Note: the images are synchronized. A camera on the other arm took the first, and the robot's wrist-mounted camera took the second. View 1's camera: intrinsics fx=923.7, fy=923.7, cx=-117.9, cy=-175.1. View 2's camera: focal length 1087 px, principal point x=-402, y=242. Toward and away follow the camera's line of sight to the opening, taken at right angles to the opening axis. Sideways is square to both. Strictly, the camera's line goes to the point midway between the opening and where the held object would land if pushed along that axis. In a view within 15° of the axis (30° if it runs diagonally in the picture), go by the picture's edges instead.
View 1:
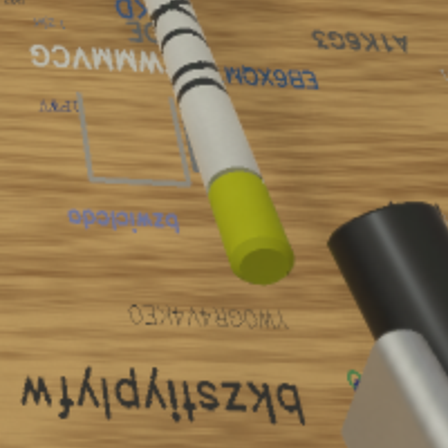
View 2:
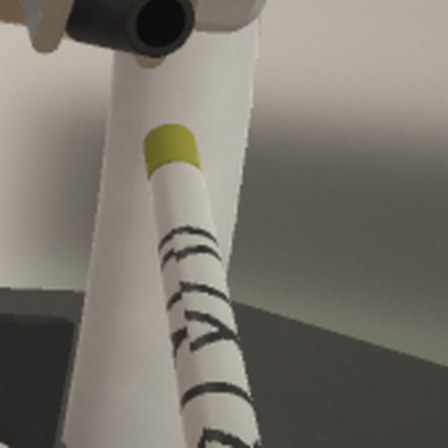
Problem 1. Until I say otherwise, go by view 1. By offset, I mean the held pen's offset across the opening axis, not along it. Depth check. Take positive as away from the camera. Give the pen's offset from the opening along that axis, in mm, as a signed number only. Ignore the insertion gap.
+15
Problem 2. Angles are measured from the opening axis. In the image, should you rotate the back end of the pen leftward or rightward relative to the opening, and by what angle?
Leftward, 2°
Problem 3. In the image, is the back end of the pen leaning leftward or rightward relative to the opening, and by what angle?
Rightward, 2°
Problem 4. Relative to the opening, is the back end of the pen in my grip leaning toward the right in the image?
Yes
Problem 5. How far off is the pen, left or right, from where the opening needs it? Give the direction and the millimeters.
14 mm left
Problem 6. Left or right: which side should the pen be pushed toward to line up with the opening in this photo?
right
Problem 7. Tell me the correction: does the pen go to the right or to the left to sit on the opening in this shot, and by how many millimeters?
To the right, 14 millimeters
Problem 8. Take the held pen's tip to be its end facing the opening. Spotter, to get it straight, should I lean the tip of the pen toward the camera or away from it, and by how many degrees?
Away from the camera, 28°
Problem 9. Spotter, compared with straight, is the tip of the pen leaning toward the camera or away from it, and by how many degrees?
Toward the camera, 28°
